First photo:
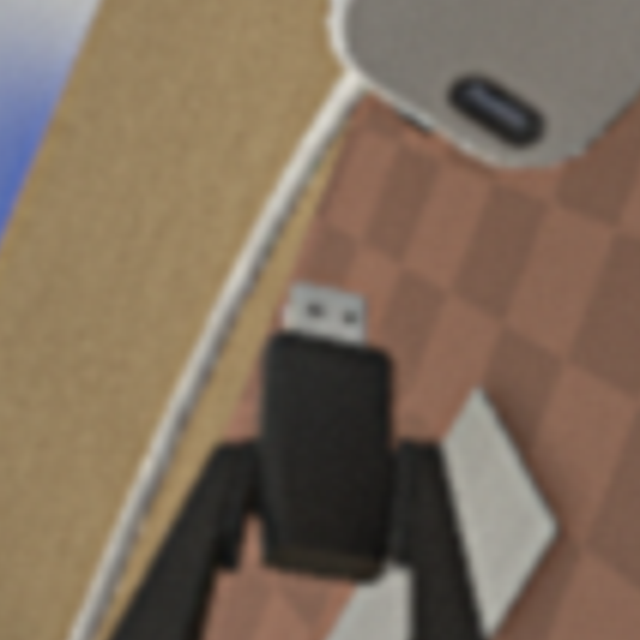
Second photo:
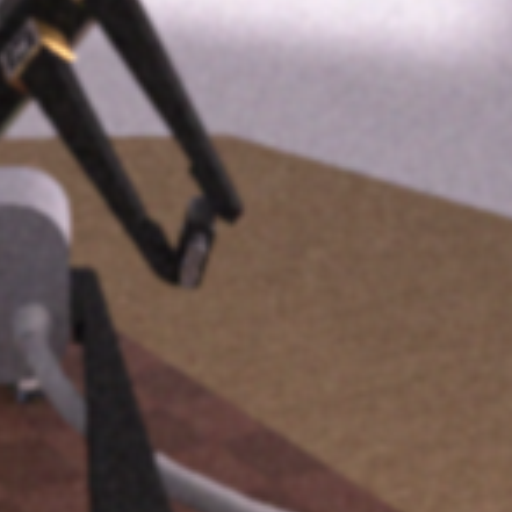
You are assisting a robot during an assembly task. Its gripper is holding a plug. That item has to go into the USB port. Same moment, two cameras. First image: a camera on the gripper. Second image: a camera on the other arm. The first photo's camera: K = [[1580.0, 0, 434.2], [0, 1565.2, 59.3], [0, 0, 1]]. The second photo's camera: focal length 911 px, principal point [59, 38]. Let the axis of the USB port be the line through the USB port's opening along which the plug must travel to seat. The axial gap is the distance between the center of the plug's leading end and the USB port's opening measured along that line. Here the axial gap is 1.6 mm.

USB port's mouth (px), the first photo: [497, 111]
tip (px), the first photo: [328, 294]
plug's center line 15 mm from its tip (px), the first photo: [327, 422]
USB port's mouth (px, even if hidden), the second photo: [35, 273]
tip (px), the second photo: [192, 267]
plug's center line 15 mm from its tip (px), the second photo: [194, 242]
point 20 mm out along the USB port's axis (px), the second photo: [38, 222]
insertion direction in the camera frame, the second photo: [0.00, 0.23, -0.97]
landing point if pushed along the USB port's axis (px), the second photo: [193, 271]
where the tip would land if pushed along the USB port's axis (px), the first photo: [329, 284]
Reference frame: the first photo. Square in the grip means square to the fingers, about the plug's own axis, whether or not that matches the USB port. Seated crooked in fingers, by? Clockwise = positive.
+24°
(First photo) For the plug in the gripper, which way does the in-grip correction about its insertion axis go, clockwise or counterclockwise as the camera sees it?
counterclockwise
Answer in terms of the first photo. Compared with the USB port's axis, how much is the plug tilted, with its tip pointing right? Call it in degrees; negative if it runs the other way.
-2
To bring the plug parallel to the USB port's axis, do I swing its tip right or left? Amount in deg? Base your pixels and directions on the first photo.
2° right
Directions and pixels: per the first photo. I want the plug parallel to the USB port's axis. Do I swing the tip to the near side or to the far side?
far side
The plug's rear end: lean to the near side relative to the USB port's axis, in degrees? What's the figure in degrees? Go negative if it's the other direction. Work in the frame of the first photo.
-14
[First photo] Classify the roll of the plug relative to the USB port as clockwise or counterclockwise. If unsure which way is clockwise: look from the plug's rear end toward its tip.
counterclockwise
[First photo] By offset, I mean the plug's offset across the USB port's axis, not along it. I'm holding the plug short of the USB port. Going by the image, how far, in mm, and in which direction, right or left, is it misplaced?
17 mm, left
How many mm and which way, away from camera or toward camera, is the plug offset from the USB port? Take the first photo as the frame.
21 mm away from the camera.
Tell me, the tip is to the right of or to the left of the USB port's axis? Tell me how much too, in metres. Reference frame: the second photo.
0.027 m right
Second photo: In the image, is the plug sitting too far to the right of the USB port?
Yes
